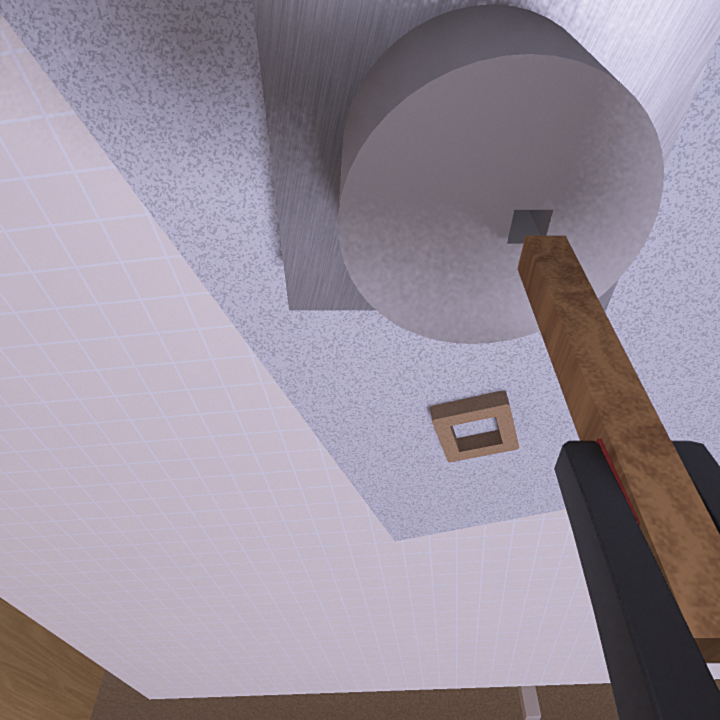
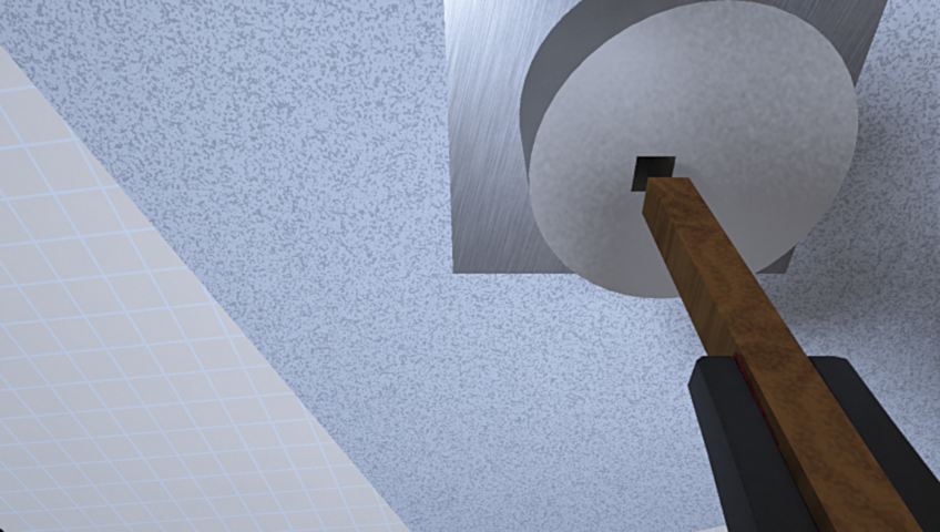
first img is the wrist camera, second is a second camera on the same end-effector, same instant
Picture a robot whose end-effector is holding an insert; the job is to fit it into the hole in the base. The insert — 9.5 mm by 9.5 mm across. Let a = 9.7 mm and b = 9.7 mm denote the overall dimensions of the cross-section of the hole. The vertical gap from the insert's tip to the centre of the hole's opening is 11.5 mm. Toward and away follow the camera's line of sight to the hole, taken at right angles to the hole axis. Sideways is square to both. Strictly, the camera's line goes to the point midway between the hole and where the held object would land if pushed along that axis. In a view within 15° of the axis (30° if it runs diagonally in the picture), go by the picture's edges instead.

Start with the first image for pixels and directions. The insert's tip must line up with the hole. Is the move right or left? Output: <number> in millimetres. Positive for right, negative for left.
0.0
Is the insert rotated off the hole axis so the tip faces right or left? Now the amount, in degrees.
0°
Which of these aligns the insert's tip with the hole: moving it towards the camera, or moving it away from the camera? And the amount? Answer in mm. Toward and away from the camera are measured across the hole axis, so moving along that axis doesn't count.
Towards, 0.1 mm
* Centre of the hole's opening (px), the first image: (529, 227)
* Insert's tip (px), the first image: (540, 252)
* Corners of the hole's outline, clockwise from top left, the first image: (514, 210), (553, 210), (544, 243), (507, 243)
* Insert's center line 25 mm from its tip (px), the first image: (569, 319)
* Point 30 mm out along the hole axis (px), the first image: (560, 299)
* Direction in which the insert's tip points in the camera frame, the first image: [0.00, -0.70, 0.71]
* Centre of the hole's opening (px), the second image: (653, 174)
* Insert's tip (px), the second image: (664, 195)
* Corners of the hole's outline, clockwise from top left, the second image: (637, 156), (676, 156), (668, 191), (631, 191)
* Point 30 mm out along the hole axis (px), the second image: (688, 236)
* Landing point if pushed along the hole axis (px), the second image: (652, 174)
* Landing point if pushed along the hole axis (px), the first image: (530, 227)
